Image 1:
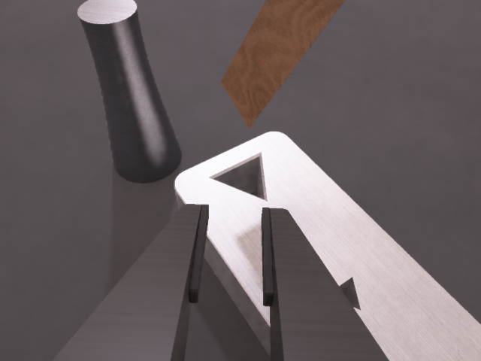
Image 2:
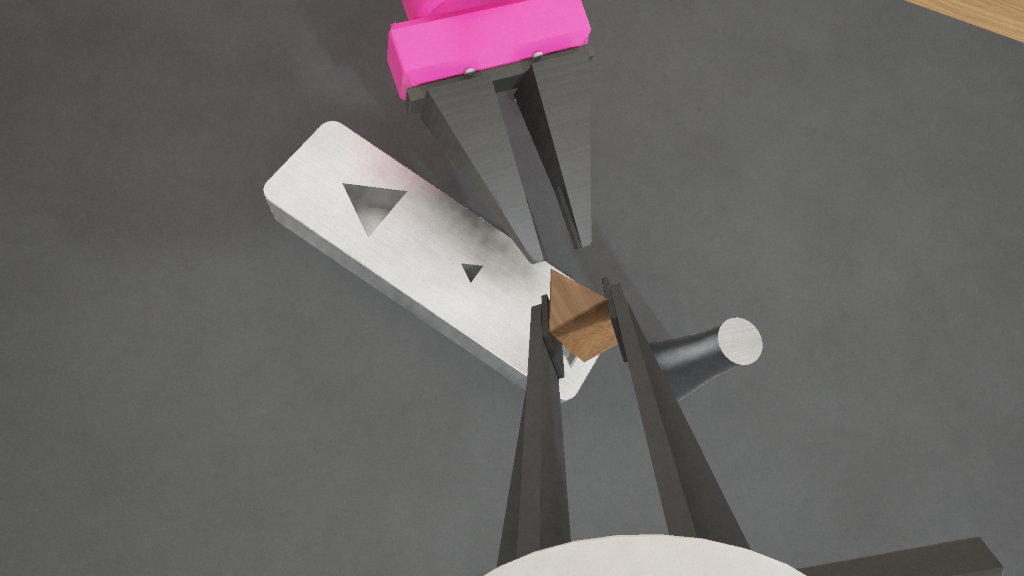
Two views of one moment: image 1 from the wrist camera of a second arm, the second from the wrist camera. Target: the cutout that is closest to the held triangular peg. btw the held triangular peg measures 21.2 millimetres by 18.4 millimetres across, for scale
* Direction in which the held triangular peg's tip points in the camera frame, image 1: [-0.43, 0.47, 0.77]
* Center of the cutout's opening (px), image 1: [245, 176]

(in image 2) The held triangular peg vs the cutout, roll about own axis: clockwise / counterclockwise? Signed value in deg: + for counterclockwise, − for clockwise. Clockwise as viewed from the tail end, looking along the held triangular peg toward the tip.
-30

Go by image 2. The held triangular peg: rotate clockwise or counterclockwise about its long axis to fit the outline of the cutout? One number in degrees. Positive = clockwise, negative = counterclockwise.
-30
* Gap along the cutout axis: 31.4 mm
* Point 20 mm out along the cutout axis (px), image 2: [583, 328]
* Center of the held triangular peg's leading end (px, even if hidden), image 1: [247, 103]

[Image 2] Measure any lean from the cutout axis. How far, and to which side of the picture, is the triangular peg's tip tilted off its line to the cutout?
25° to the right
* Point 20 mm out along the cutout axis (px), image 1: [246, 141]
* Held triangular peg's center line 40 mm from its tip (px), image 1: [308, 12]
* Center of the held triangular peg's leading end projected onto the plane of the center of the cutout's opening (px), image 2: [577, 353]

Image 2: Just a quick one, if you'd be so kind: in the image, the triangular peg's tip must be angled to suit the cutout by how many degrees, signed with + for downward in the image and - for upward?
+4°
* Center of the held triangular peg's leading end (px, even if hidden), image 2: [598, 339]
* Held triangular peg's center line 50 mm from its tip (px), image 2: [583, 319]
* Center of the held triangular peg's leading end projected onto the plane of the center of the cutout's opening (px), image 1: [246, 161]
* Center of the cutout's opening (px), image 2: [571, 338]

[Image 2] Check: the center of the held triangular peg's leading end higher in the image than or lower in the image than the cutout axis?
Lower
